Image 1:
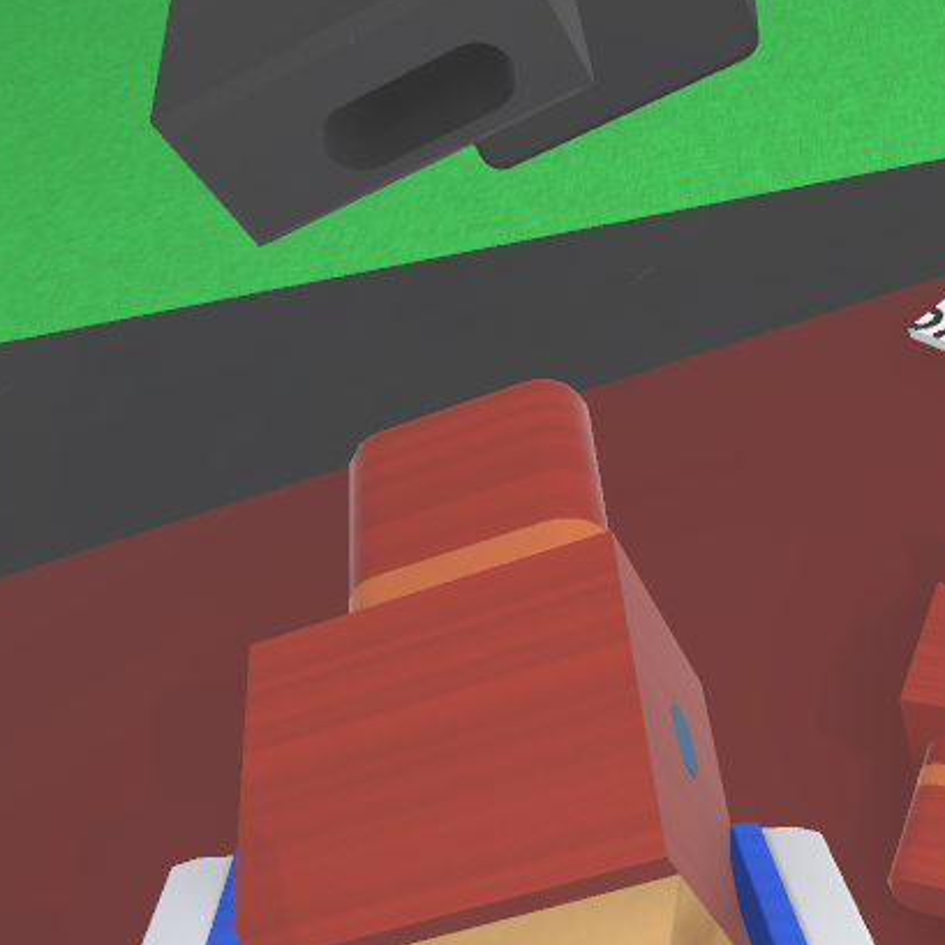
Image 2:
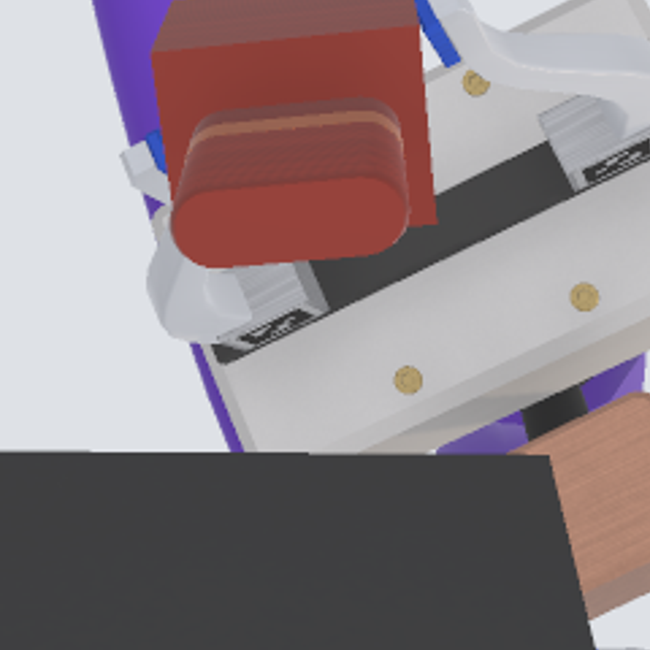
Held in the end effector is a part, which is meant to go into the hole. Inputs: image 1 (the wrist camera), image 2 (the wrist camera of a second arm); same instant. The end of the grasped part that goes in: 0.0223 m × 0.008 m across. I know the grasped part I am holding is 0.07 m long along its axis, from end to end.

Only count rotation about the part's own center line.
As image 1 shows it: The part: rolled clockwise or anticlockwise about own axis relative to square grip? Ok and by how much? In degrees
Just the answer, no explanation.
Anticlockwise, 22°

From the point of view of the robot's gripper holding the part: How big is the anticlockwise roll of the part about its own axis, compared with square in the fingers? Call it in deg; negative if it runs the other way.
+22

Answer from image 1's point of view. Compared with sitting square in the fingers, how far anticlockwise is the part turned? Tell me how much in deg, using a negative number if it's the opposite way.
+22

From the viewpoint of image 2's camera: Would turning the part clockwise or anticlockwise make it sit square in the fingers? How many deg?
Anticlockwise, 22°
